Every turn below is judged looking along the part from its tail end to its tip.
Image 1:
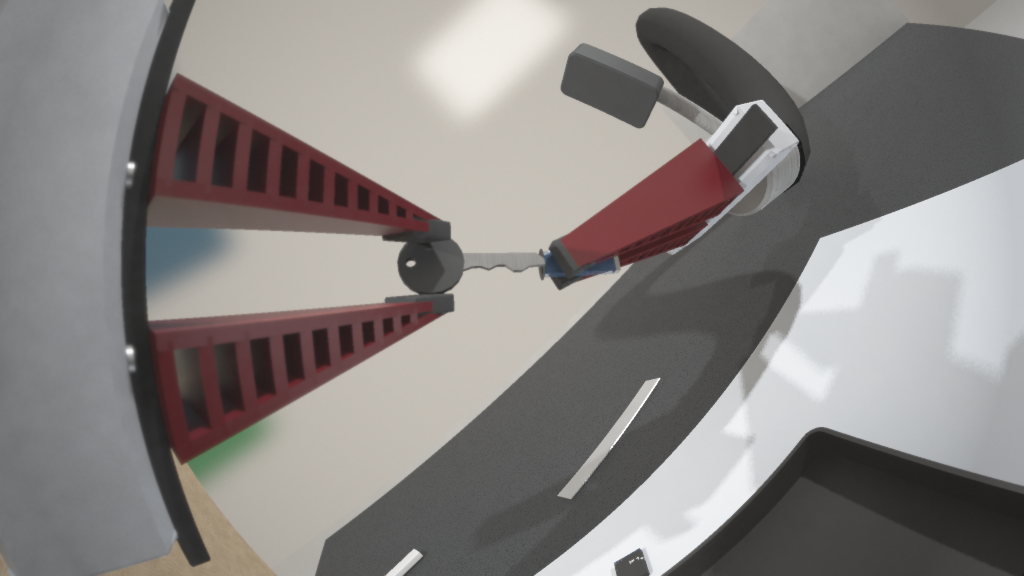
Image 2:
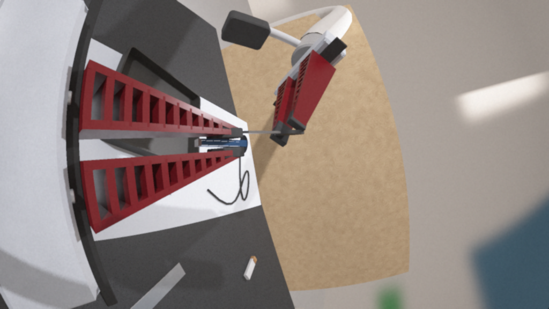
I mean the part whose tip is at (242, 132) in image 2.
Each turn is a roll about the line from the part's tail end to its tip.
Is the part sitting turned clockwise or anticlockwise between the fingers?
anticlockwise
